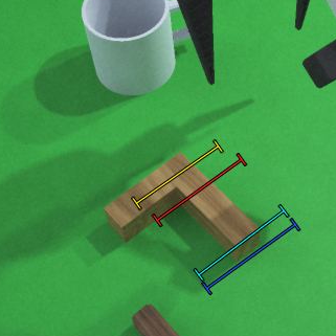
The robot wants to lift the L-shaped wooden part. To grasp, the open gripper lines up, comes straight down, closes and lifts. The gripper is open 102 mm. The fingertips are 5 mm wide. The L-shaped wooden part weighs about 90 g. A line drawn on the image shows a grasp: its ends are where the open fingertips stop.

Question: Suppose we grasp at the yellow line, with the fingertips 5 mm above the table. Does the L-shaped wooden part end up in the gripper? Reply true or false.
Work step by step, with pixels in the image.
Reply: Open fingertips: [136, 203] and [218, 146]
Way in: a finger hits the L-shaped wooden part at [131, 193].
Answer: false
